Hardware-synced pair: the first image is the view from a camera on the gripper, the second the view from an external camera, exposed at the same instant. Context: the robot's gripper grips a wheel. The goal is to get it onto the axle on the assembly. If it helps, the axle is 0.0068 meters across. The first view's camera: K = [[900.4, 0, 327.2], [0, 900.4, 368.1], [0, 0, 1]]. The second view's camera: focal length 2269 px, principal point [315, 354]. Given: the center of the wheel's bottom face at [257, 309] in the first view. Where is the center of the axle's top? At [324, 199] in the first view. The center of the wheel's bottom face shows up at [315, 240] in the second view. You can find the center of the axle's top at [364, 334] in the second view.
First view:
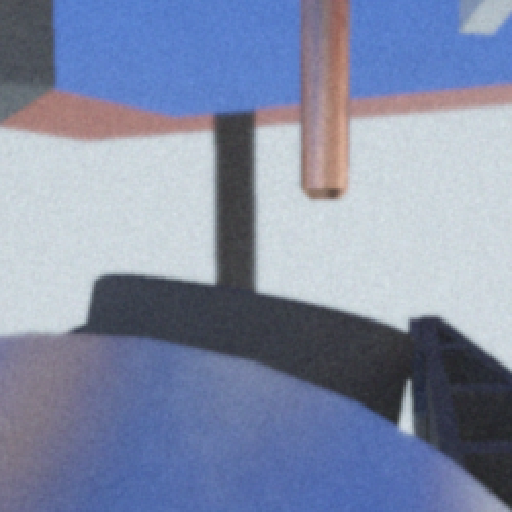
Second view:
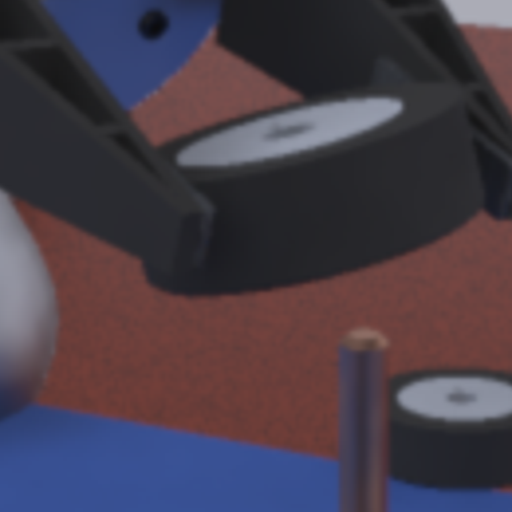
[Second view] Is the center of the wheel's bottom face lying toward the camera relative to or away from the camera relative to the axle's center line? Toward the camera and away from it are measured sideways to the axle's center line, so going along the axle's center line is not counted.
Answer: Toward
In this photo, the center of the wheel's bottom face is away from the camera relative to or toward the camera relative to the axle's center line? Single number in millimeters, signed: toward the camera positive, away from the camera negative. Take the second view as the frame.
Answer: +7.6
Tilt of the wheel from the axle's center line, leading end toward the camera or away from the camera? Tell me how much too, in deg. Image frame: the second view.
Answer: Toward, 2°
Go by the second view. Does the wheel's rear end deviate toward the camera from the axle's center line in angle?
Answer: No
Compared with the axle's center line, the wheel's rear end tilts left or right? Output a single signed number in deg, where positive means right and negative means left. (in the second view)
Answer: -13
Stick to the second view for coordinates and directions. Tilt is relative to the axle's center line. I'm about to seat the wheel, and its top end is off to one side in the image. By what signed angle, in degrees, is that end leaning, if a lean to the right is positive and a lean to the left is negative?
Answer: -13°
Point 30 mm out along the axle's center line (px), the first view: [323, 414]
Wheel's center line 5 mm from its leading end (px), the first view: [251, 343]
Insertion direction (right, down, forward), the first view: [0.01, -0.99, -0.11]
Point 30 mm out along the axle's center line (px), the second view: [365, 119]
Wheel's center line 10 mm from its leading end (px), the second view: [298, 168]
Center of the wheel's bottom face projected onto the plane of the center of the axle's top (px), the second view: [316, 351]
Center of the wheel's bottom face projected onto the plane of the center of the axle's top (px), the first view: [256, 200]
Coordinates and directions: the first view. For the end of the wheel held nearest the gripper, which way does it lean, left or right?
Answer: left
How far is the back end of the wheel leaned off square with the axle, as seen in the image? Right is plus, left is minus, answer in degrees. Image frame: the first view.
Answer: -10°
